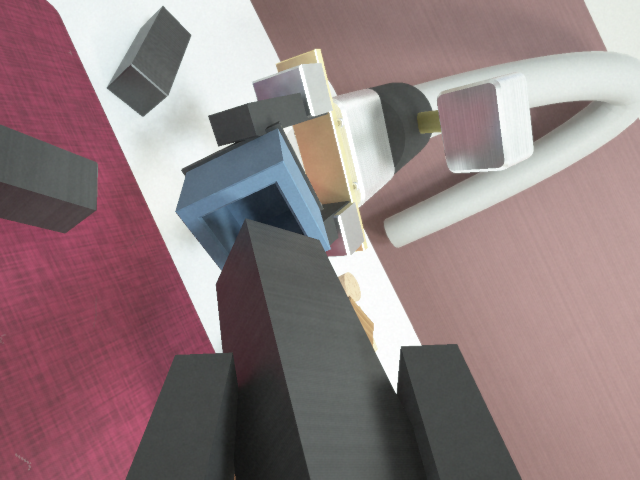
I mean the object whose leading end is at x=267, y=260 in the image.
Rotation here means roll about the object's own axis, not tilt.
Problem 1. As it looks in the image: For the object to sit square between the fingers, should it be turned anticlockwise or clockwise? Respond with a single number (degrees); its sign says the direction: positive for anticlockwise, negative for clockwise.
29
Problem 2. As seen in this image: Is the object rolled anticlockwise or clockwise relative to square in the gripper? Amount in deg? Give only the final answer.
clockwise, 29°
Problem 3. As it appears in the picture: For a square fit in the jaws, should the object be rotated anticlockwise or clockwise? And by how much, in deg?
anticlockwise, 29°
